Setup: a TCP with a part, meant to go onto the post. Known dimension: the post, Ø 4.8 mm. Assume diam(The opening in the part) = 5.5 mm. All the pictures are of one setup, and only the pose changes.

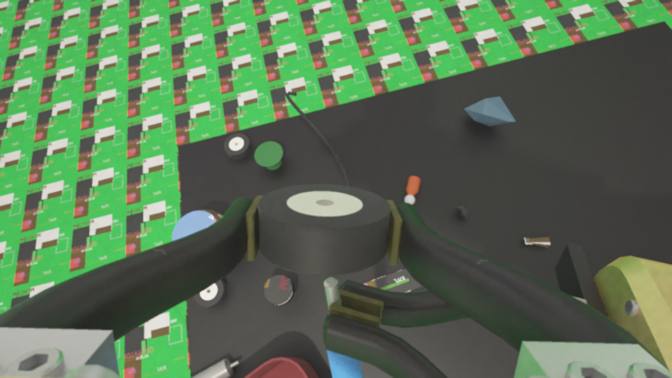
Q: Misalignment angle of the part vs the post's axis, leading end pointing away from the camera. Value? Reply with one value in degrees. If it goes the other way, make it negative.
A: -10

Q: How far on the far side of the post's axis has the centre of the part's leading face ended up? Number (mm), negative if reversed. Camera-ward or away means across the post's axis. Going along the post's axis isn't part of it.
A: -2.2

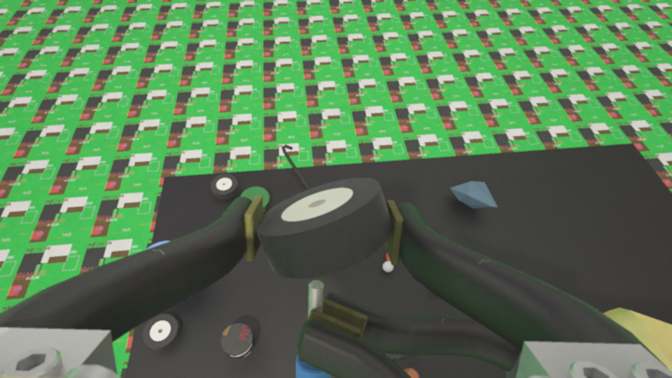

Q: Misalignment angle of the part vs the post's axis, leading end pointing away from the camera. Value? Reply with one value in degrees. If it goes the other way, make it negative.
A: -1

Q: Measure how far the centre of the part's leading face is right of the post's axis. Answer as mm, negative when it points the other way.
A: 4.3

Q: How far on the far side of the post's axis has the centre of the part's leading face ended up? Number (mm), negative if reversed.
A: 1.1

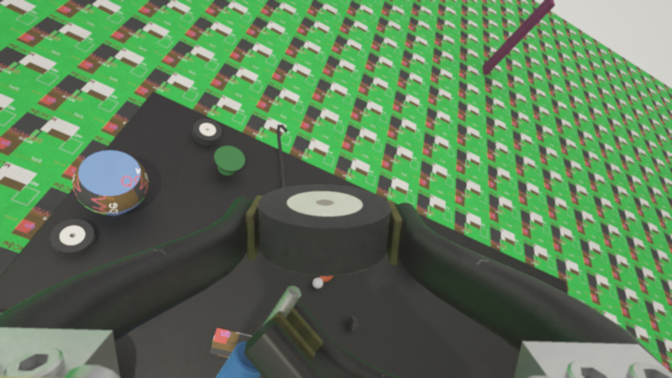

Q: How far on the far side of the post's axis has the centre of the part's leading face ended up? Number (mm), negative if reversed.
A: 3.3

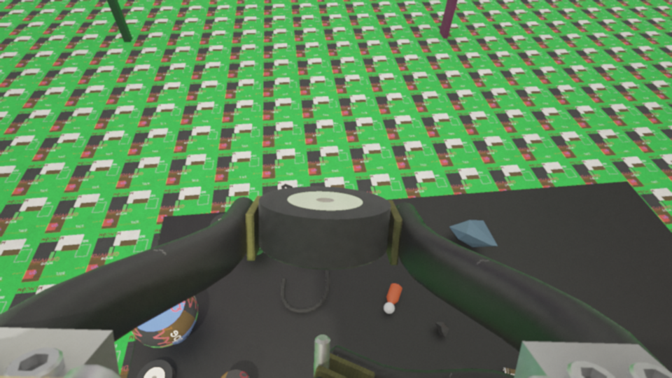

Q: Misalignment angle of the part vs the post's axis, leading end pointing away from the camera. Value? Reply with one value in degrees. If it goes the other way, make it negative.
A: 1

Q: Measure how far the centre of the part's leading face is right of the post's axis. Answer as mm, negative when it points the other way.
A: -0.9

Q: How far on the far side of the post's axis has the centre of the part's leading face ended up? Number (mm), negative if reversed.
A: 4.0

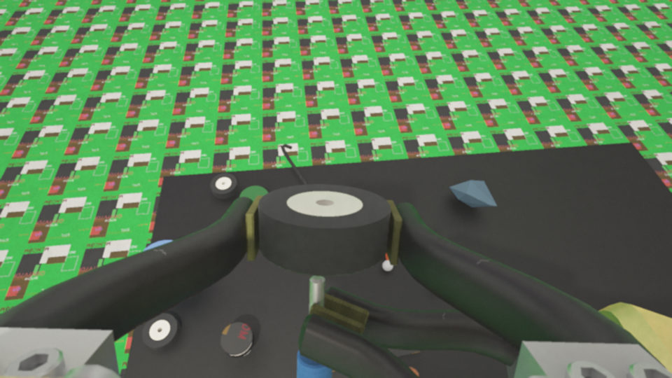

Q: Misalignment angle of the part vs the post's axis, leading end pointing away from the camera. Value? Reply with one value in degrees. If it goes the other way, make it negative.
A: 0

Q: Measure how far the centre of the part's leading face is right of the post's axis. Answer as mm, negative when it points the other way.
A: 1.5

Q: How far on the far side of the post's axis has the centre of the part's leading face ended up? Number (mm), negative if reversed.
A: 0.9

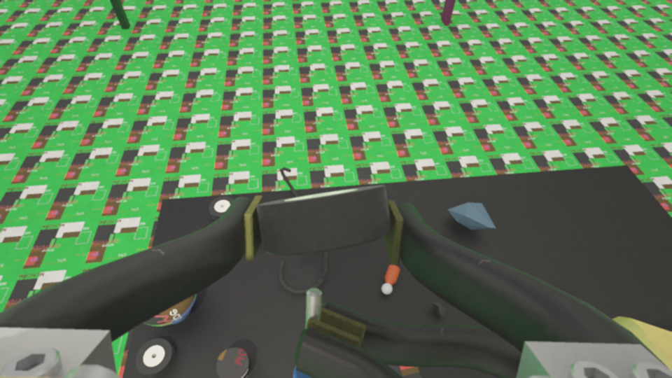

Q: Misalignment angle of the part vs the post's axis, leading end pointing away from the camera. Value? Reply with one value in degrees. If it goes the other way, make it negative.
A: -12

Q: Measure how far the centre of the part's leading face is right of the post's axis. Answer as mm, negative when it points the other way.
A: 3.7

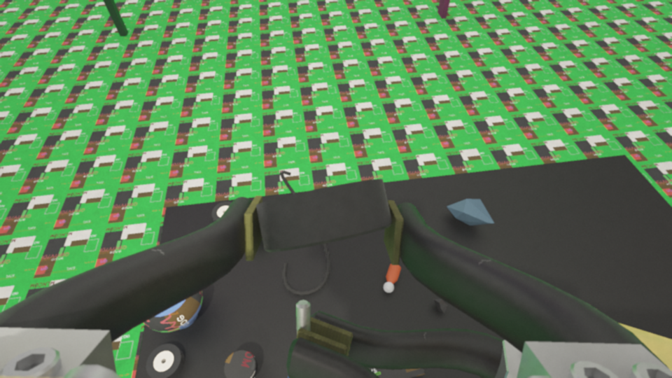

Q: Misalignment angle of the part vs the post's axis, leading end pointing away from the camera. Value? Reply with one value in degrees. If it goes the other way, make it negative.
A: -18

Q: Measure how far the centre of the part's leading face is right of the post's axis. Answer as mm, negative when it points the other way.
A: 8.6

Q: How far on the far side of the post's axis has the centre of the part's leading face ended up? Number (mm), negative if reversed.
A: -7.6

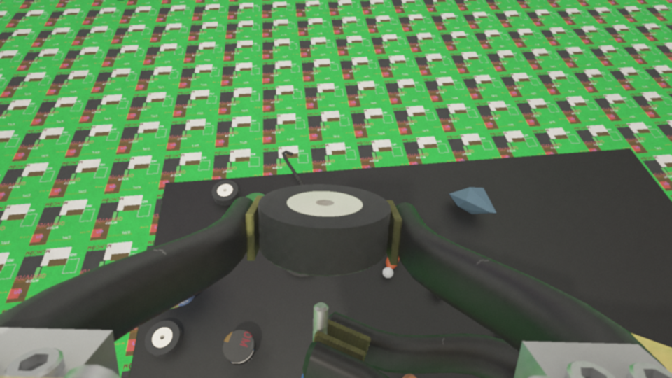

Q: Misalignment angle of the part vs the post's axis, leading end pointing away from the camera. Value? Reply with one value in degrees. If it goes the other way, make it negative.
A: 0

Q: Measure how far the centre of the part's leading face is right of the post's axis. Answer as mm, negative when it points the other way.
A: 0.0

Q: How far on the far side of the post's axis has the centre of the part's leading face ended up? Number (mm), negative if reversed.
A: 0.0
